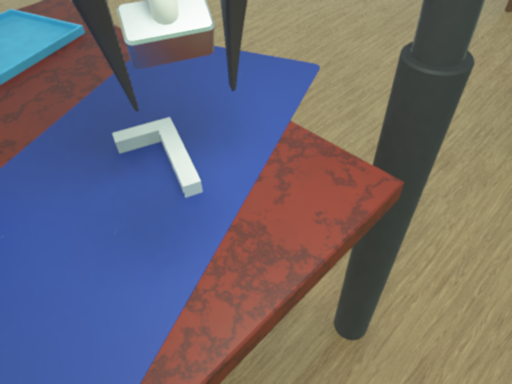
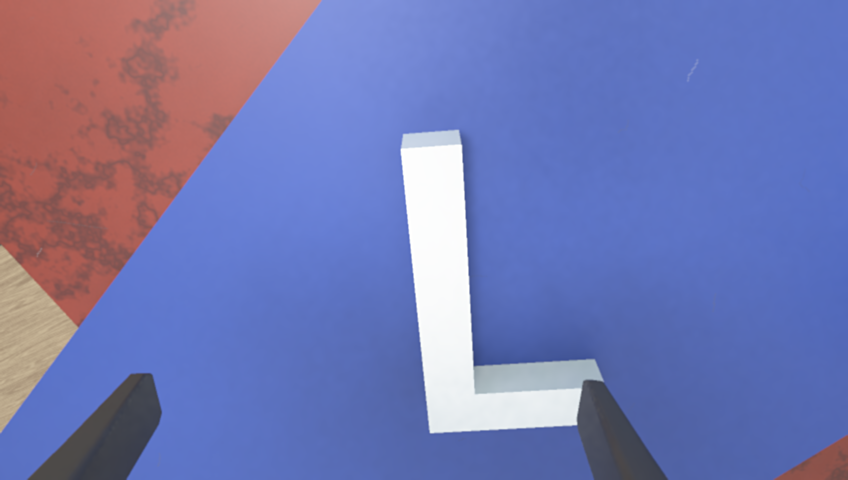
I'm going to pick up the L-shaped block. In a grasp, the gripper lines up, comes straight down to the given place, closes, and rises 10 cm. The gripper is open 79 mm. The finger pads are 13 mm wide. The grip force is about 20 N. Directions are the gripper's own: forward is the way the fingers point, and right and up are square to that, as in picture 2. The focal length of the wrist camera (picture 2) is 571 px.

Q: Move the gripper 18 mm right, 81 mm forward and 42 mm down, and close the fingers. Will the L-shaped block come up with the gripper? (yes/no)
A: yes

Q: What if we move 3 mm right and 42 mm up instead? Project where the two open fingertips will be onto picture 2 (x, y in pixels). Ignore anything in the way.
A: (123, 186) and (633, 194)

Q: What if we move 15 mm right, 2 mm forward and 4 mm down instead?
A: (243, 405) and (651, 411)
